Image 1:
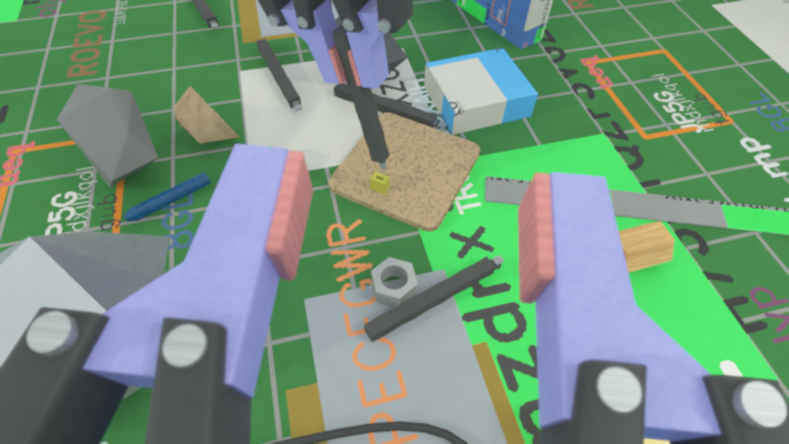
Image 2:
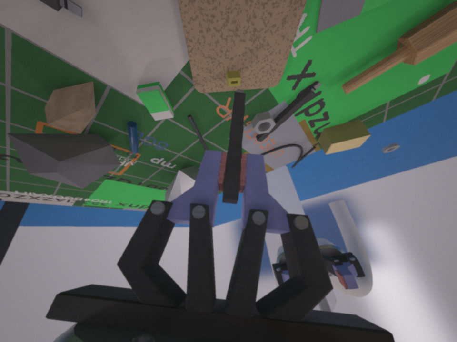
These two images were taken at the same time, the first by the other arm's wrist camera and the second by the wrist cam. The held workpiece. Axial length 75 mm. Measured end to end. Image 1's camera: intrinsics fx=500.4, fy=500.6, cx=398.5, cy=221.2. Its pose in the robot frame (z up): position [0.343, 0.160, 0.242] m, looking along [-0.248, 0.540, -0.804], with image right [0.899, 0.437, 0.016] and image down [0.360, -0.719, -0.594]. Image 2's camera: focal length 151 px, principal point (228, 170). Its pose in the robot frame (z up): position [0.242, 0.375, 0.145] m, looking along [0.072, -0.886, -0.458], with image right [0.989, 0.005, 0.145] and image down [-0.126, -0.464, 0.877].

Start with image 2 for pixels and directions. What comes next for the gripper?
Swing the held workpiece's back end 13 deg right and 4 deg away from the camera, pivoting on its tip. Turn it 3 deg counterclockwise, as seen from its back end. Shift the held workpiece 2.3 mm left and 0.8 mm toward the camera. Then guide it straight in.

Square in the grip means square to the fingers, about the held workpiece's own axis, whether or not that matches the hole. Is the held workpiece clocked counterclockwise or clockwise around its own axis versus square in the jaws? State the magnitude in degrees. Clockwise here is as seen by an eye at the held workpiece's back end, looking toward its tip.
Hard to tell from this view: probably between 12 deg clockwise and 29 deg counterclockwise. I'd look again from closer, or from another side.
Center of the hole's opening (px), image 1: (379, 177)
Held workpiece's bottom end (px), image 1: (383, 168)
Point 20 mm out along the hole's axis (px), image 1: (379, 150)
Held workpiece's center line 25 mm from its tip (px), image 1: (372, 129)
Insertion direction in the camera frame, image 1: [-0.02, 0.59, 0.80]
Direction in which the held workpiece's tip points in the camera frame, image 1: [0.20, 0.66, 0.72]
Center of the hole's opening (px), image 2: (234, 82)
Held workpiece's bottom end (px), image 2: (240, 90)
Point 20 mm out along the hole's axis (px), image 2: (239, 102)
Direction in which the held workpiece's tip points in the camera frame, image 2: [0.09, -0.88, 0.46]
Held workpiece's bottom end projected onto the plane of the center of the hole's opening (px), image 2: (237, 82)
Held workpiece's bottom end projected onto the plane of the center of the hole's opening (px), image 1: (384, 179)
